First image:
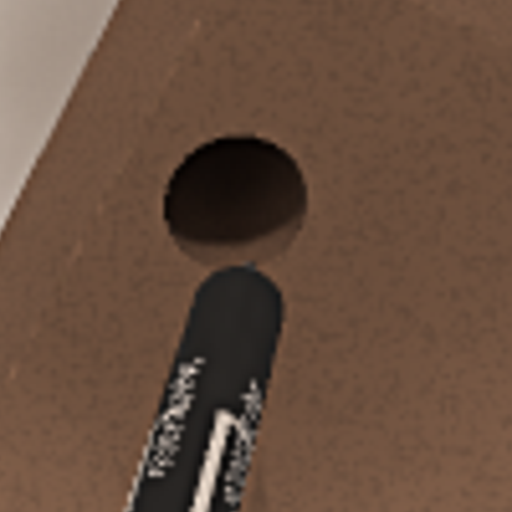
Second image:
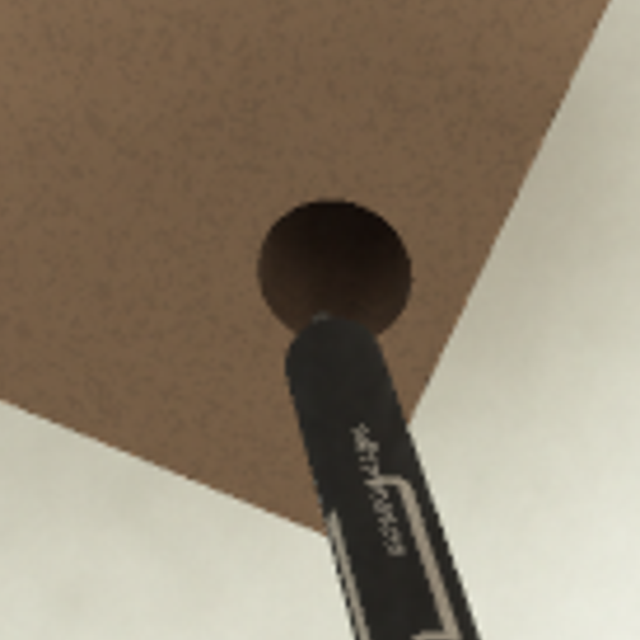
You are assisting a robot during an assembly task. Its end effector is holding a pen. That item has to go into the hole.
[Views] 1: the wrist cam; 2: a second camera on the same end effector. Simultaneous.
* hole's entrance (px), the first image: (235, 204)
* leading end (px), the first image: (250, 266)
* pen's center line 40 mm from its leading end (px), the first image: (203, 434)
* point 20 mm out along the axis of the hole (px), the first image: (258, 277)
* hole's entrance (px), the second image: (334, 274)
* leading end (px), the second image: (319, 314)
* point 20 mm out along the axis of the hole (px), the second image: (314, 356)
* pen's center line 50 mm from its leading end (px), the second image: (395, 566)
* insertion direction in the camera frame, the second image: [-0.01, -0.50, 0.86]
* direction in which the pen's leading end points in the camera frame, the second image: [-0.23, -0.50, 0.84]
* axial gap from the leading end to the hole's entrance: 13.6 mm
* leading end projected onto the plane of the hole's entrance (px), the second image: (333, 260)
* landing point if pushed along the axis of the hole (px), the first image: (236, 217)

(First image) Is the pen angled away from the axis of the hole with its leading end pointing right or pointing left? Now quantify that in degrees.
right, 11°

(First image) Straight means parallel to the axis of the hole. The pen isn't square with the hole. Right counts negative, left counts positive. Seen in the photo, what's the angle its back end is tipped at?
11°

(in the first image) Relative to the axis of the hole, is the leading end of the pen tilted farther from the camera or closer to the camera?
farther

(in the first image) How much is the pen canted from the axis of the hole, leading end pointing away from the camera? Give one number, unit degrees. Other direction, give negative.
4

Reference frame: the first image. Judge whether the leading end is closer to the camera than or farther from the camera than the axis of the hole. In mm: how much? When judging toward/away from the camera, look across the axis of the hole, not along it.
farther, 1.4 mm

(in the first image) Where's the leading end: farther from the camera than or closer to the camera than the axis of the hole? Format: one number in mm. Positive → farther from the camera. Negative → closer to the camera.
1.4
